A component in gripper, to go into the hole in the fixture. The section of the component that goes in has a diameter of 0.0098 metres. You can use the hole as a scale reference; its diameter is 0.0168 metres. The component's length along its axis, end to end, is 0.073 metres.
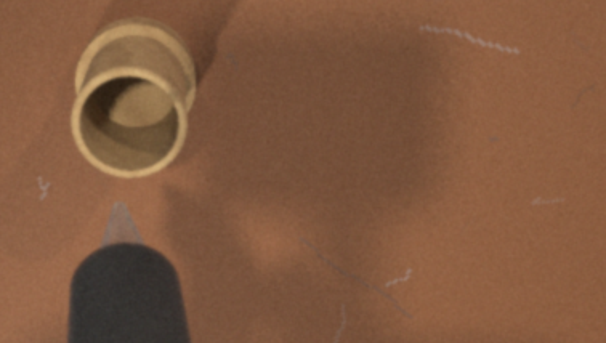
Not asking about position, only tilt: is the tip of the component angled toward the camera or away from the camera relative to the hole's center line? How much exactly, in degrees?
toward, 1 deg

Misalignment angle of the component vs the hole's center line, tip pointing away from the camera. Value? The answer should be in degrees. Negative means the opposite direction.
-1

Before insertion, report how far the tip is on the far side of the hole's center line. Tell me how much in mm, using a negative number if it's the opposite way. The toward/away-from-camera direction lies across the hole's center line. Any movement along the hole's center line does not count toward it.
9

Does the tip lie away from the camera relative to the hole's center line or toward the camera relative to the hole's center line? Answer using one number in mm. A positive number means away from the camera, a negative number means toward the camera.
9

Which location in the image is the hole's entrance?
(129,124)

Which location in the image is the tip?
(119,207)

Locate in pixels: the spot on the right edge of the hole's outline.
(178,132)

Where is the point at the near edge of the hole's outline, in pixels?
(136,76)

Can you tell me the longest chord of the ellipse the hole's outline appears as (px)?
100 px

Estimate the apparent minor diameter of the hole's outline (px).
95 px

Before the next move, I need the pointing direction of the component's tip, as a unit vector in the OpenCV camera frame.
[-0.07, -0.39, 0.92]

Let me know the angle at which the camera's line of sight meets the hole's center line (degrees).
18 deg

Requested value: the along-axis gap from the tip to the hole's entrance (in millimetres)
14 mm

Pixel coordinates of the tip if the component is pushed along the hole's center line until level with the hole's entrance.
(124,174)
